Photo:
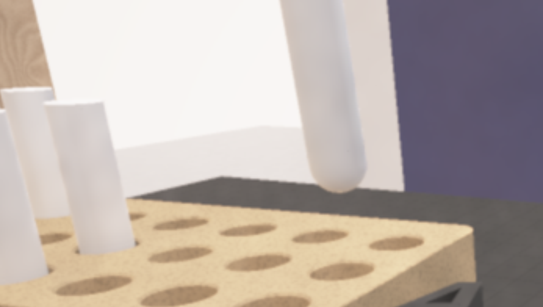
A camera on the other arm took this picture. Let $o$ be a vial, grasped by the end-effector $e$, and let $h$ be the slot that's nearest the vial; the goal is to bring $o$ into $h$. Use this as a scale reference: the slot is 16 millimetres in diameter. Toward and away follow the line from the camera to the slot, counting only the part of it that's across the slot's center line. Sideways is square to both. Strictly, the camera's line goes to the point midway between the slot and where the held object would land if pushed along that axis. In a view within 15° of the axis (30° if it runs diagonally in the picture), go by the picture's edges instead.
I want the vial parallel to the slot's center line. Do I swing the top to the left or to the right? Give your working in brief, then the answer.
Tip at (342, 191)
30 mm back along its center line: (321, 66)
If it were straight, that would be at (327, 65)
The difference has a component of 5.5 px to the left
At about 4.54 px/mm, that's 5.5 / 4.54 = 1.2 mm
Its top leans asin(1.2 / 30) = 2° that way, so its tip points to the right
Answer: right
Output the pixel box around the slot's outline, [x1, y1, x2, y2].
[309, 260, 373, 280]
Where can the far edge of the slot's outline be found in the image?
(341, 261)
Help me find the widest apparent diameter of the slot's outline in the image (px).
65
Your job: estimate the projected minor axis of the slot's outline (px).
18
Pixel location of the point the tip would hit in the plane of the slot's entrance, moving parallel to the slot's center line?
(352, 272)
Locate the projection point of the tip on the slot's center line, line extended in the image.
(331, 189)
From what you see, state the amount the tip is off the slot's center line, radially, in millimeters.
3.9
